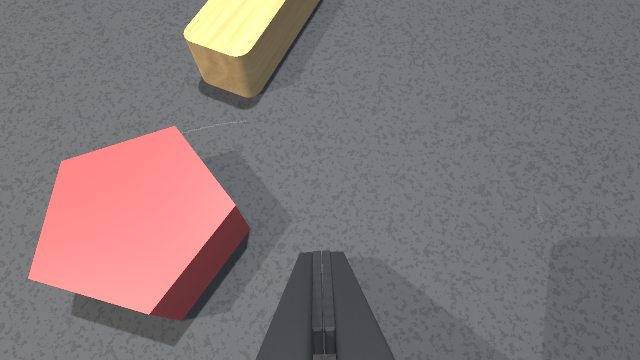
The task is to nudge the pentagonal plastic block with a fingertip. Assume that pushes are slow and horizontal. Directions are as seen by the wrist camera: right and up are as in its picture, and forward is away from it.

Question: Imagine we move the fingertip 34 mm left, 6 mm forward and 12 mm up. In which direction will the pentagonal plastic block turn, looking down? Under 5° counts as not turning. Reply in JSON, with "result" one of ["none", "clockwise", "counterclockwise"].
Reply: {"result": "counterclockwise"}

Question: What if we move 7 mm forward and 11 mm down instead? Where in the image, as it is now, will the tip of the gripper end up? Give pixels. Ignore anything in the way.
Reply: (321, 293)

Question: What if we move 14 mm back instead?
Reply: (322, 275)

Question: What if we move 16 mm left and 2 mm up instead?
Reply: (261, 254)
